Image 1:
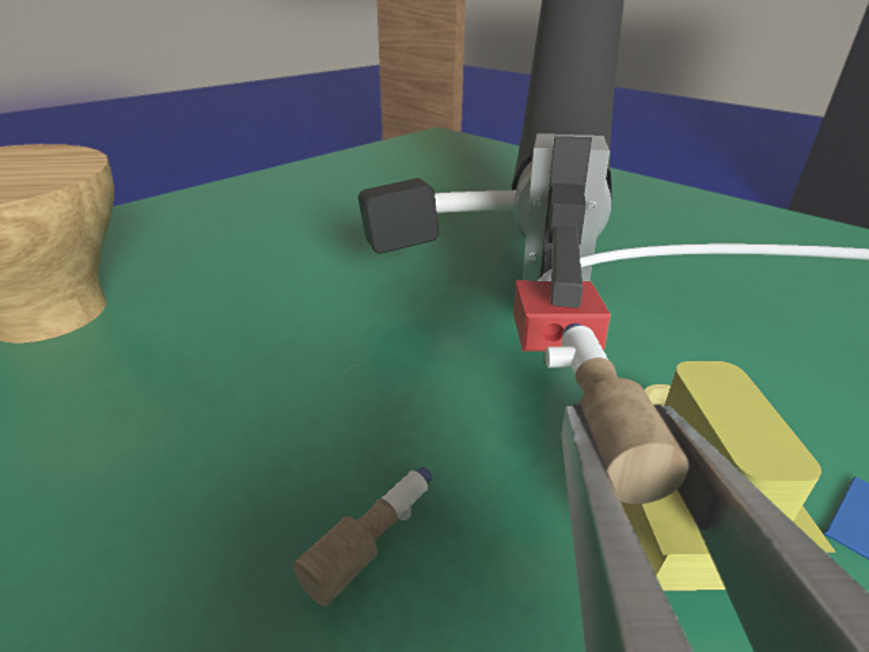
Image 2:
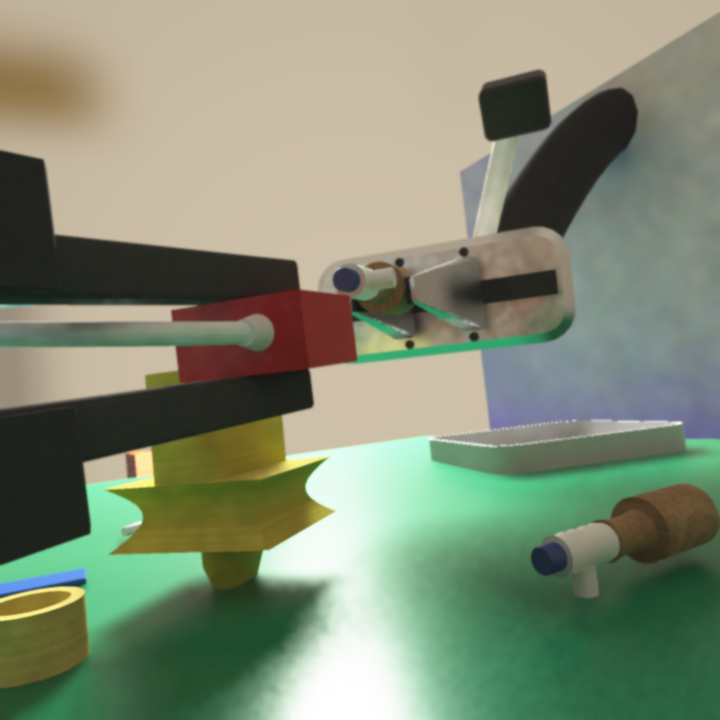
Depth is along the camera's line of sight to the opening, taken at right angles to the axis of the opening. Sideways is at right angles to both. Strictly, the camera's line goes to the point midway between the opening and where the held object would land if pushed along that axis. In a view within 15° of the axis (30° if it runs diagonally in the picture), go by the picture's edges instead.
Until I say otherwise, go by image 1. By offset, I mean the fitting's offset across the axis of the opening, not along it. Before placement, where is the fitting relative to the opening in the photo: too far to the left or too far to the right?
It's too far to the right.
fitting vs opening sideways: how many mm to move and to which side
6.8 mm, left
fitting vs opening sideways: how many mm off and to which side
6.8 mm, right
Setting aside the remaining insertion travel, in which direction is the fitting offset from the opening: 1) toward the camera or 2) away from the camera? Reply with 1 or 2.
1
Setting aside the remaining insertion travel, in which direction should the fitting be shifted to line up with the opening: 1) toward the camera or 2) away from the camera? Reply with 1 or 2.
2
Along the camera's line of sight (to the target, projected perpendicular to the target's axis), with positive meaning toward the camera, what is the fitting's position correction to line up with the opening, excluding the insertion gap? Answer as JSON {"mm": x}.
{"mm": -14.3}
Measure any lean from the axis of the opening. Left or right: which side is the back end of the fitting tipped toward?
Right
